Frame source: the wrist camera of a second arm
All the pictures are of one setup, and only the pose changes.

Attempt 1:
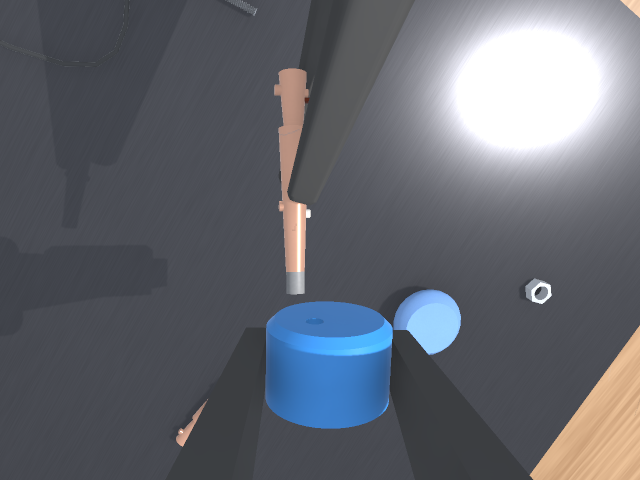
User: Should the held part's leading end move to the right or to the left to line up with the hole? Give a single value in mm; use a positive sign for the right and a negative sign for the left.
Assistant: 5.7
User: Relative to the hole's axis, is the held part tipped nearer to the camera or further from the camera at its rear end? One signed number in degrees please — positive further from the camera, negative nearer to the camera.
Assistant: 11
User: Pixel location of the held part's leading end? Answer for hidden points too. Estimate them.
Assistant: (295, 293)
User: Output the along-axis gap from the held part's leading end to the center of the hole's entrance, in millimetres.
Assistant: 8.6 mm

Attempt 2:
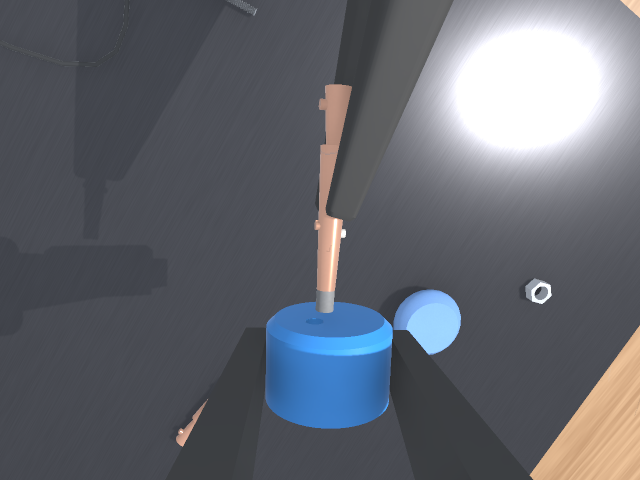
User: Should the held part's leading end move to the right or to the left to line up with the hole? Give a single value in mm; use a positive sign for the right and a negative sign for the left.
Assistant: -2.8
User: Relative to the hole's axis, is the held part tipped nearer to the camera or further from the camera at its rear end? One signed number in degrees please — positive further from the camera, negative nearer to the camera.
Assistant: 3
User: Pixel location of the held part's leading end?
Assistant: (324, 310)
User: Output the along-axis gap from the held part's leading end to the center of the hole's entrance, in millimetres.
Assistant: 3.1 mm

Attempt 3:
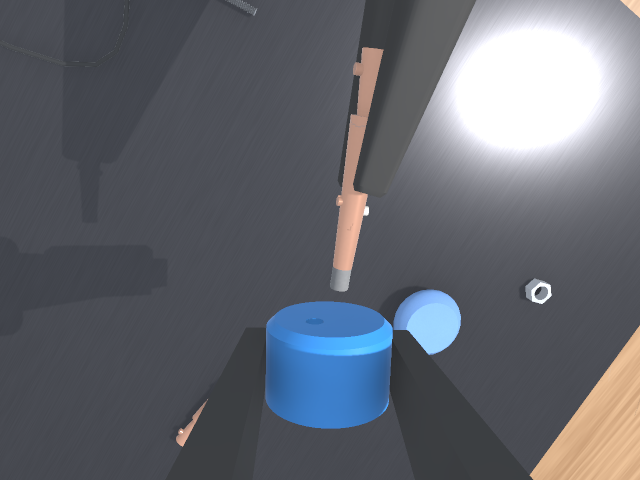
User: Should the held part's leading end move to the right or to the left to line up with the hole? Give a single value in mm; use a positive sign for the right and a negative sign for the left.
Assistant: -6.6
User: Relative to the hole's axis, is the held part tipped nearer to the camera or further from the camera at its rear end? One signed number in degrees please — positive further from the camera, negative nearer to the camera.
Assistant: -7
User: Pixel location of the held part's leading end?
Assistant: (338, 287)
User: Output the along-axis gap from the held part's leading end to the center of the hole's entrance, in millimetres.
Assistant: 11.1 mm

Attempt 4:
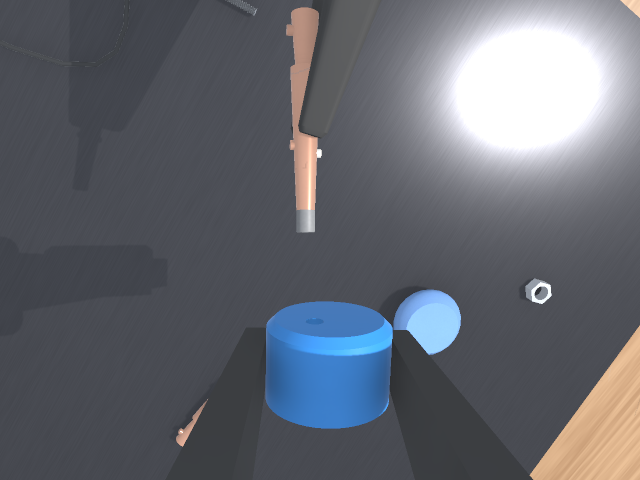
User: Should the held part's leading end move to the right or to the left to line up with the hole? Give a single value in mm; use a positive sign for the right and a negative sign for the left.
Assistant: 3.2
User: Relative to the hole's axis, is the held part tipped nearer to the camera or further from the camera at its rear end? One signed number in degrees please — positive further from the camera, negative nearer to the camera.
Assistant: 12
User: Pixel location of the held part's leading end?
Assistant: (305, 232)
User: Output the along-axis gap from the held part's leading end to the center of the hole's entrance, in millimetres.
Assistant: 26.0 mm

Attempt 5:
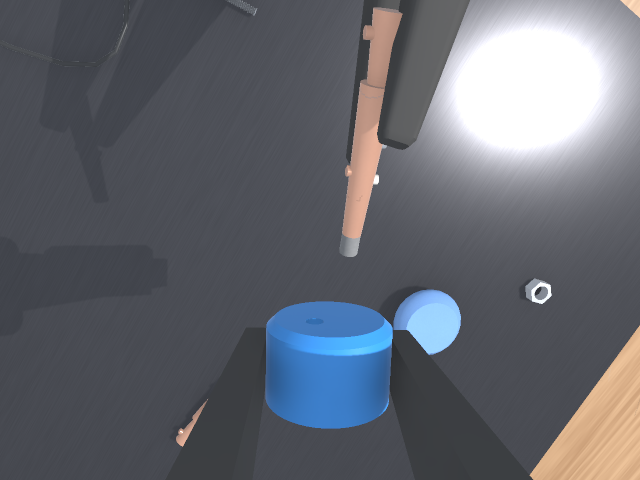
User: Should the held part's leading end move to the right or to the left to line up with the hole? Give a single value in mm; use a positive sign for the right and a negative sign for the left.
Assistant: -9.0
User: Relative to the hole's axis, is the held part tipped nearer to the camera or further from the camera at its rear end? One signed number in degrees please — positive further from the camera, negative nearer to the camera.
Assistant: -21
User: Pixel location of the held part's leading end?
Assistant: (348, 252)
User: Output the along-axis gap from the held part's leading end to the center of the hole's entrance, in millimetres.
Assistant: 20.8 mm

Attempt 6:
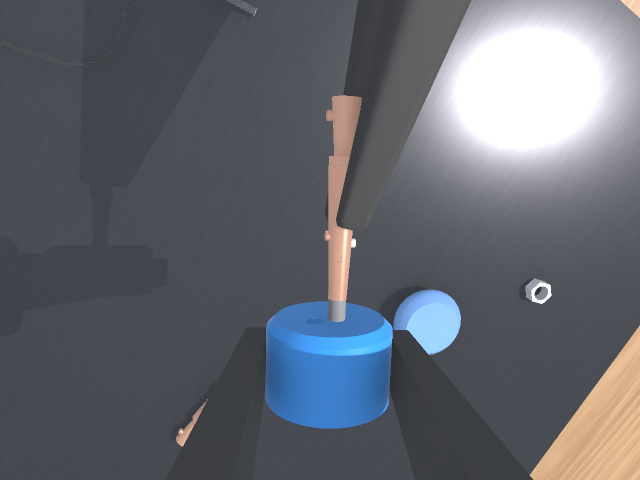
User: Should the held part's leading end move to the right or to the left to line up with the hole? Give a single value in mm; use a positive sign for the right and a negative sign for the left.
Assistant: -6.4
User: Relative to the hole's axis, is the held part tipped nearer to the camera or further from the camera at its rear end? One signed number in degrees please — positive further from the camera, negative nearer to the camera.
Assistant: 1
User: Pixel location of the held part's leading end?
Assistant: (336, 319)
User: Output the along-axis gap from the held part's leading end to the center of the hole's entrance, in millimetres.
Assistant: 0.2 mm

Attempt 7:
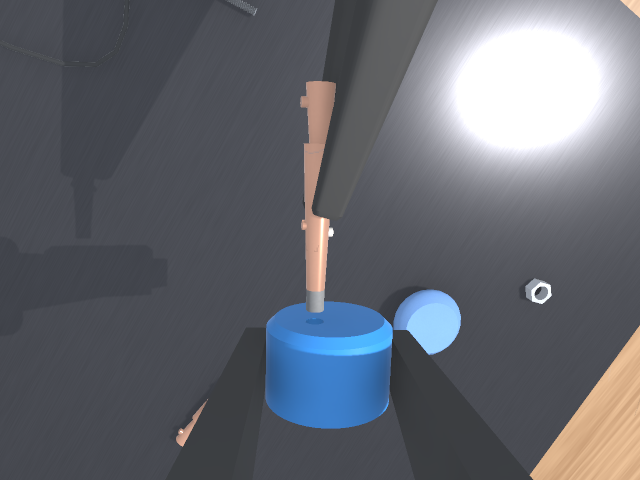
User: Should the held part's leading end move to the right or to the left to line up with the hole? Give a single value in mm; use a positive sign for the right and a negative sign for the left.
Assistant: 0.0
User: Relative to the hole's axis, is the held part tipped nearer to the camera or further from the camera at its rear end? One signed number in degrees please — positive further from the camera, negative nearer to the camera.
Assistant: 0
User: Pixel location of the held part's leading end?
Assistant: (314, 310)
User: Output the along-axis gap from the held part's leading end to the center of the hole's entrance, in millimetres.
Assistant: 3.4 mm

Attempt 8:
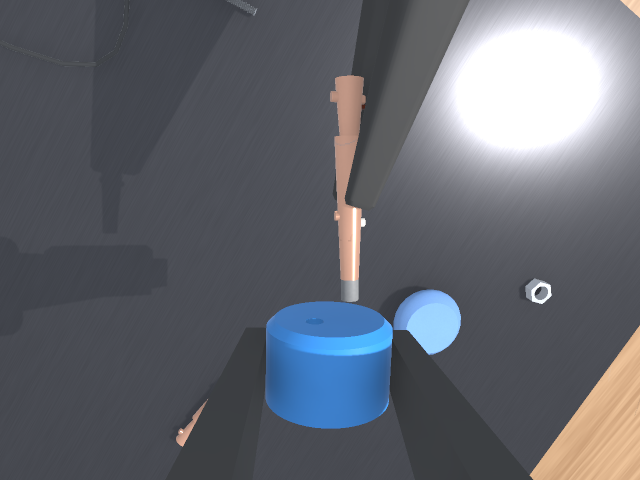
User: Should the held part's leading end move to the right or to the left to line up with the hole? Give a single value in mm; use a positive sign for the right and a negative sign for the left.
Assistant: -10.1
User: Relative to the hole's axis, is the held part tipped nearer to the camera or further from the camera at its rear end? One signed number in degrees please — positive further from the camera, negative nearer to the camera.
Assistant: 3
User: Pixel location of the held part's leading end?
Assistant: (349, 299)
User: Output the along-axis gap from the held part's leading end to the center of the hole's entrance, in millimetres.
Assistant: 5.9 mm
